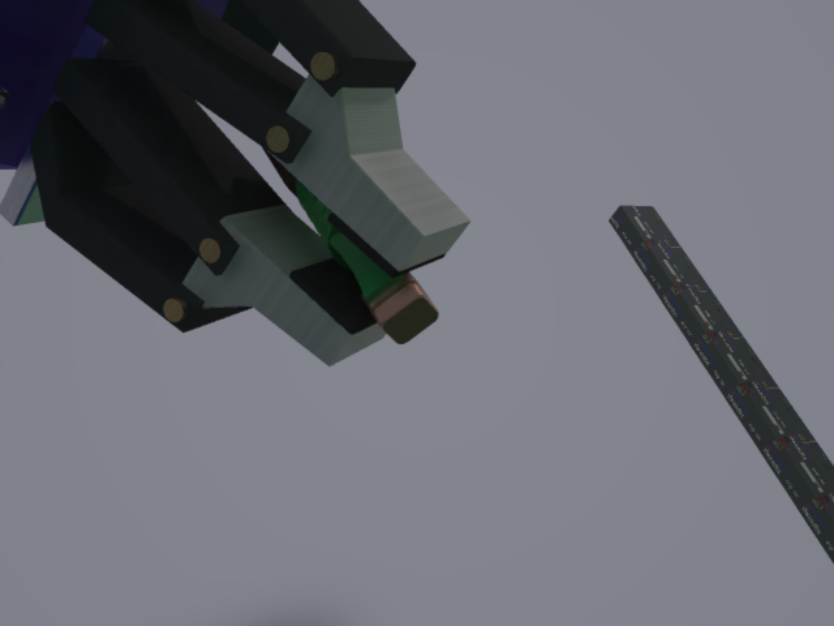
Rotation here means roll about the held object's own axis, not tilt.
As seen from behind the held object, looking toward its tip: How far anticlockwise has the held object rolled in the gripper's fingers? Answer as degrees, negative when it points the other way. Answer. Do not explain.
26
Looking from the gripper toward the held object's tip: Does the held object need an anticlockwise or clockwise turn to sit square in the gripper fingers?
Clockwise
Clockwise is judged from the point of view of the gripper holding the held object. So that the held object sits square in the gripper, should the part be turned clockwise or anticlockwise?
Clockwise
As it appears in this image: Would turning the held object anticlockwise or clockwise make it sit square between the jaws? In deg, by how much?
26 deg anticlockwise
